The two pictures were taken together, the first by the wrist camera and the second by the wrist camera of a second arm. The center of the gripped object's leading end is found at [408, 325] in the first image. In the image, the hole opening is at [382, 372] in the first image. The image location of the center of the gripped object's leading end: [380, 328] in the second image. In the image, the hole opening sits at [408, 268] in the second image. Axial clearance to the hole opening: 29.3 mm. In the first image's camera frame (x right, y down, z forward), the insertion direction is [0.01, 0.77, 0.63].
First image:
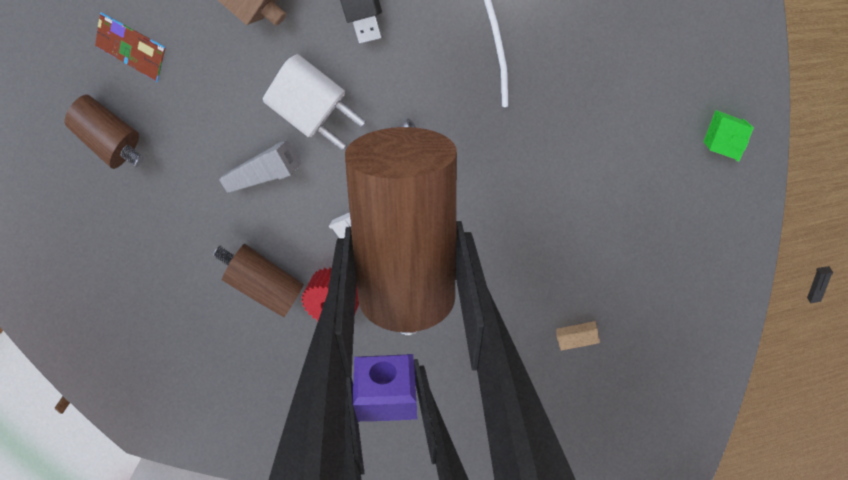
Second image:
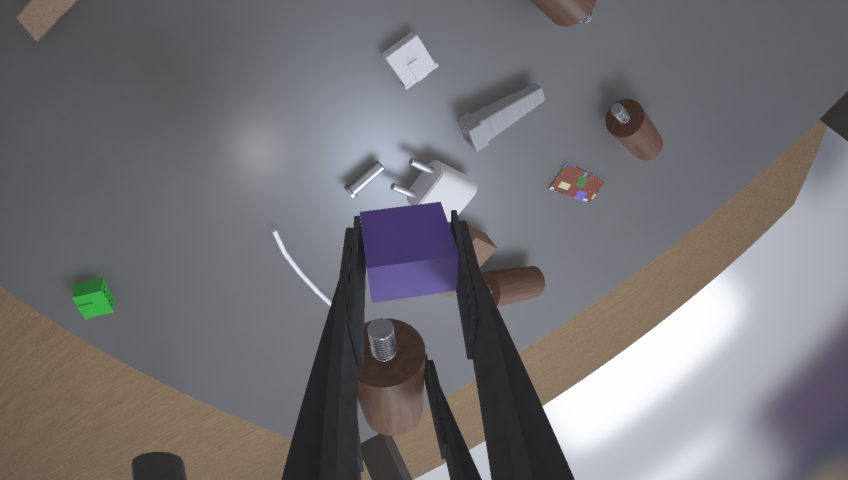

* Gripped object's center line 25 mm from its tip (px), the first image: [405, 274]
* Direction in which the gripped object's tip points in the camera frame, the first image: [0.01, 0.78, 0.63]
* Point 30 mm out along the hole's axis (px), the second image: [411, 325]
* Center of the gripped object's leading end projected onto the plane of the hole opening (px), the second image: [372, 273]
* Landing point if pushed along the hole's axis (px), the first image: [410, 370]
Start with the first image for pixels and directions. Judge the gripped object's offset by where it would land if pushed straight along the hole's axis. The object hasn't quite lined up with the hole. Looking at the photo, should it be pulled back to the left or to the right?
It should be pulled back to the left.
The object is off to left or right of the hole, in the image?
Right
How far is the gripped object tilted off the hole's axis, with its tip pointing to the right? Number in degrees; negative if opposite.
0
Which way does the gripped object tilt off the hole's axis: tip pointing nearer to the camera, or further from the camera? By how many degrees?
1° nearer
